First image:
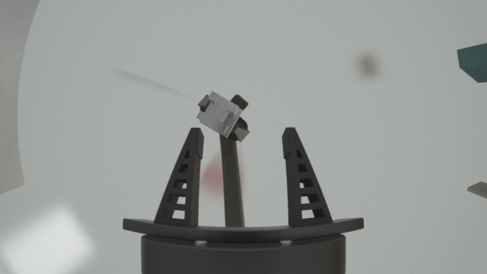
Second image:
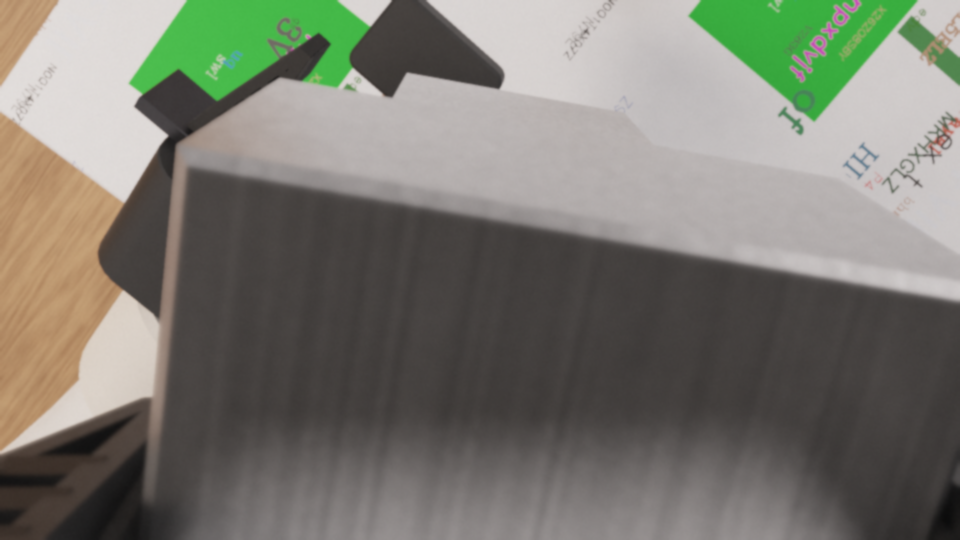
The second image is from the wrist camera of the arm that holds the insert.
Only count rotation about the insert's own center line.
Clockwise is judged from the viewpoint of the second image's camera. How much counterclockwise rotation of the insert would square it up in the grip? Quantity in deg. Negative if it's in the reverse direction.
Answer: 10.6
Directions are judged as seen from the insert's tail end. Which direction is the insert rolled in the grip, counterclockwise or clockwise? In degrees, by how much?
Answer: 10.6 degrees clockwise
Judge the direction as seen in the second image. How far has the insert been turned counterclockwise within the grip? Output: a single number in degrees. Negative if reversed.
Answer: -10.6
